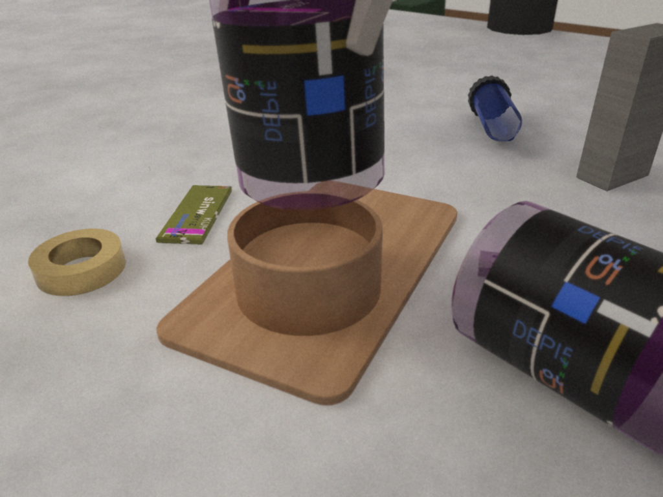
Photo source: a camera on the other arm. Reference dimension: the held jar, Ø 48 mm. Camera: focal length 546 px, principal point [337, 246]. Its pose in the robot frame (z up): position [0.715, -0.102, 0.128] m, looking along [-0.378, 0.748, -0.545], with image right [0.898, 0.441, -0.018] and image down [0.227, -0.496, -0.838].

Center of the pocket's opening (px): [305, 226]
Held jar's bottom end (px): [312, 179]
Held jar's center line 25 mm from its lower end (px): [305, 105]
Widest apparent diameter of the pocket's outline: 142 px
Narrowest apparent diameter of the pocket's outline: 73 px
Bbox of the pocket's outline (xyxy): [233, 193, 375, 266]
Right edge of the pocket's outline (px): [375, 222]
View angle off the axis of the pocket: 59°
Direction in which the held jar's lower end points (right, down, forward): [0.05, 0.85, 0.52]
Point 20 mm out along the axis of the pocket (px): [302, 173]
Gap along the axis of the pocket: 17 mm
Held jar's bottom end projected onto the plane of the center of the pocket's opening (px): [314, 224]
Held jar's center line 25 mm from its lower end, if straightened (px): [308, 105]
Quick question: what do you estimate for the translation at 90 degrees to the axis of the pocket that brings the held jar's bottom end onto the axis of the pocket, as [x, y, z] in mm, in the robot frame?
[-2.5, -2.2, 0.0]
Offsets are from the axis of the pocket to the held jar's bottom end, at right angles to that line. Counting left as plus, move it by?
3 mm
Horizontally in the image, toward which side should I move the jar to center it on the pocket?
The left.
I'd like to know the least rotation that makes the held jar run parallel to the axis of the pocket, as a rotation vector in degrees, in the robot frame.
[1, 3, 0]
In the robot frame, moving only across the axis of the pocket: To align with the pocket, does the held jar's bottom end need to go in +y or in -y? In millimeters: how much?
-y, 2 mm
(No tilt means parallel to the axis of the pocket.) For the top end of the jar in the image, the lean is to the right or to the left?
left
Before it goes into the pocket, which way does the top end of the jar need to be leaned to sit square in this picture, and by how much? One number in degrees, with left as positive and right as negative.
-2°
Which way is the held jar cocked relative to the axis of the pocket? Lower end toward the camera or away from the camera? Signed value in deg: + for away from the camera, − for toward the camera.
-2
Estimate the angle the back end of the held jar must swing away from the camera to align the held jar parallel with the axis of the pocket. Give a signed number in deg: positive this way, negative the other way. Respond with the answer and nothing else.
-2
